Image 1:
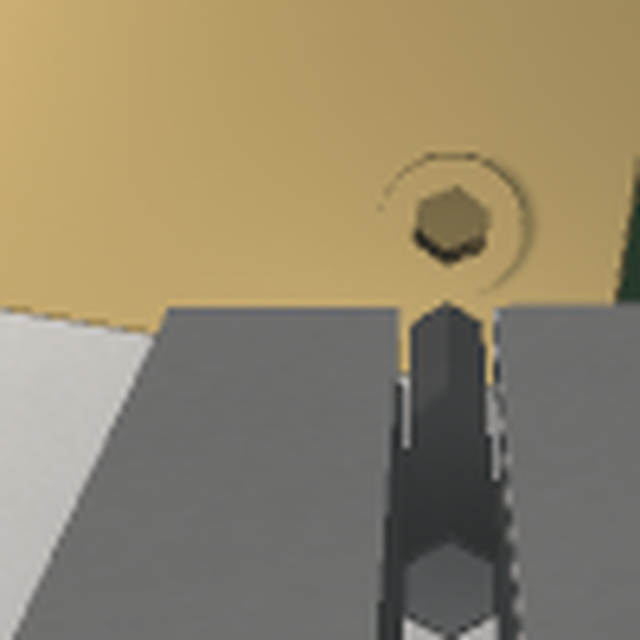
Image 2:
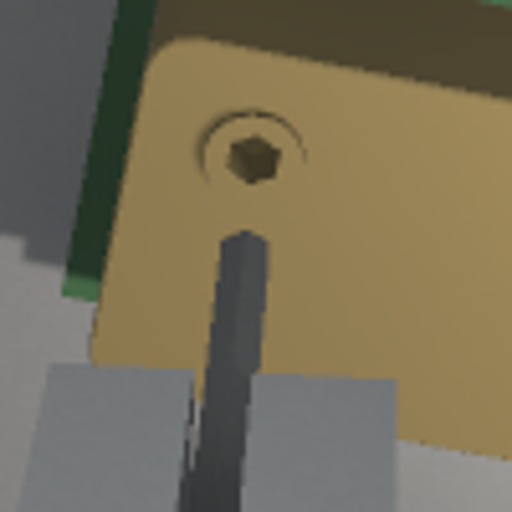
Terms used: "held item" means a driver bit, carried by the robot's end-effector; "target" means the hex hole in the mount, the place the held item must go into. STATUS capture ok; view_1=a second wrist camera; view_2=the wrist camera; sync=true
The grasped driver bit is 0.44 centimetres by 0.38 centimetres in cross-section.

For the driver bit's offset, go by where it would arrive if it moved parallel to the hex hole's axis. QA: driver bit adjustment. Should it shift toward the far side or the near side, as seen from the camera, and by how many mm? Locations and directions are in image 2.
Far side, 2.6 mm
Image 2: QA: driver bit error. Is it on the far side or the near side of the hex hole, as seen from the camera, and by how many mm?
Near side, 2.6 mm
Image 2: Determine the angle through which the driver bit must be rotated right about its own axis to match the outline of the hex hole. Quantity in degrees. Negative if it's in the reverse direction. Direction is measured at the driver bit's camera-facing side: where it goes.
9
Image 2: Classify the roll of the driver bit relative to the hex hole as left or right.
left
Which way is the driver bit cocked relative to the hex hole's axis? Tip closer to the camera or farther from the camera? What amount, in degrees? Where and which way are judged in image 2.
0 deg
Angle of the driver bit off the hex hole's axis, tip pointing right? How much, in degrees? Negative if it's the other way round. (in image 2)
0
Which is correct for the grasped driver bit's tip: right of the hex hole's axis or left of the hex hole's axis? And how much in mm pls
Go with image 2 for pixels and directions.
right, 0.1 mm
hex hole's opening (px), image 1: (451, 226)
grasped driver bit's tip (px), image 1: (447, 341)
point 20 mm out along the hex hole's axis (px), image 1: (452, 296)
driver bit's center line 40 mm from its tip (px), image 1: (449, 574)
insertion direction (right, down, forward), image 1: [0.00, -0.10, 0.99]
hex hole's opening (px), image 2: (253, 160)
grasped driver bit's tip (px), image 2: (245, 251)
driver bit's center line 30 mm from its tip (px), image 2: (221, 479)
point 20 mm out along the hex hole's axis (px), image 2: (240, 282)
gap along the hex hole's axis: 19.4 mm
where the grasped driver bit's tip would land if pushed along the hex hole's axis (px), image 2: (257, 134)
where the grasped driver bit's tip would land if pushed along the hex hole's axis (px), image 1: (447, 268)
